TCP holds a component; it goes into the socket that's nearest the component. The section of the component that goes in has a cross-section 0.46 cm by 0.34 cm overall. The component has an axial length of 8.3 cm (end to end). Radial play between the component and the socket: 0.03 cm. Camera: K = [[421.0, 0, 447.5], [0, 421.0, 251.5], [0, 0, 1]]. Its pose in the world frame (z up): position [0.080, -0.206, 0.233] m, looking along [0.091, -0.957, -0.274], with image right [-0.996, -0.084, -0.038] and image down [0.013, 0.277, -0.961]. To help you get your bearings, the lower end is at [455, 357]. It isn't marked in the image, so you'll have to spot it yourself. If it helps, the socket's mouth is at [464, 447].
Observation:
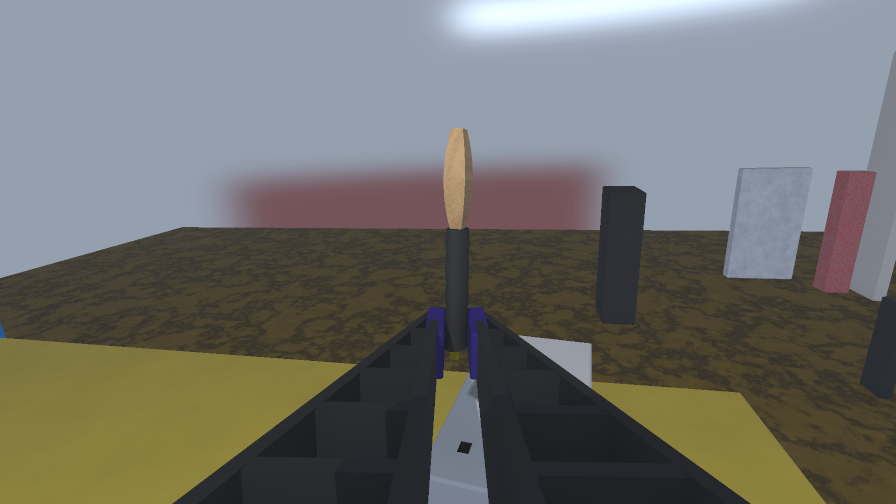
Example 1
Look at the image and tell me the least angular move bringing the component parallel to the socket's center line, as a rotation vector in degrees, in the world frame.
[-7, 2, 0]

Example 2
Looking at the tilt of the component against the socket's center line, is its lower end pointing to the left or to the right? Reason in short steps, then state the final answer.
Lower end at [455, 357]
50 mm back along its center line: [457, 224]
If it were straight, that would be at [451, 226]
The difference has a component of 6.9 px to the right
At about 2.87 px/mm, that's 6.9 / 2.87 = 2.4 mm
Its rear end leans asin(2.4 / 50) = 3° that way, so its lower end points to the left
Answer: Left

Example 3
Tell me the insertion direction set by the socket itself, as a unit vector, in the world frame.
[0.00, 0.00, -1.00]

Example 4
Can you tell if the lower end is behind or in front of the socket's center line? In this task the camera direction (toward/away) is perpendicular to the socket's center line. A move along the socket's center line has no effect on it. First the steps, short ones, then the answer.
Lower end at [455, 357], socket at [464, 447]
Gap along the axis ≈ 29.2 mm
Pushed straight in, it lands at [458, 423]
Its miss has a component of 23.7 px away from the viewer
Scale that way ≈ 1.84 px/mm
Offset = 23.7 / 1.84 = 12.9 mm
Answer: Behind

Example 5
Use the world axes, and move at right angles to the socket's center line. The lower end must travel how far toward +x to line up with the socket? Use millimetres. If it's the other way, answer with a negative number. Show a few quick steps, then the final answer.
Move to the right ≈ 2.1 mm, along [-1.00, -0.08, 0.00]
Move away from the viewer ≈ -12.9 mm, along [0.08, -1.00, 0.00]
x: 2.1 × -1.0 + -12.9 × 0.08 = -3.1 mm
Answer: -3.1

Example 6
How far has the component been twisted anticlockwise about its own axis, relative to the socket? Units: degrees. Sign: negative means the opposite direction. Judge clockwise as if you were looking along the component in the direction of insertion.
1

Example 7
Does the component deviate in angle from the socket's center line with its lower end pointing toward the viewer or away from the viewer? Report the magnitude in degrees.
7° toward

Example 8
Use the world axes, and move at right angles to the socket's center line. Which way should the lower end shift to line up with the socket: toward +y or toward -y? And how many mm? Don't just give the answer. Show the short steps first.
Move to the right ≈ 2.1 mm, along [-1.00, -0.08, 0.00]
Move away from the viewer ≈ -12.9 mm, along [0.08, -1.00, 0.00]
y: 2.1 × -0.08 + -12.9 × -1.0 = 12.7 mm
Answer: 12.7 mm +y

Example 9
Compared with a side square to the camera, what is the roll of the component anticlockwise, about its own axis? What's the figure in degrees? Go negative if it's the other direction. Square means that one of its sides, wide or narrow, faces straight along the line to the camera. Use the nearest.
-16
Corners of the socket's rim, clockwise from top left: [461, 441], [471, 443], [468, 453], [457, 451]
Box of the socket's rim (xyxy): [457, 441, 471, 453]
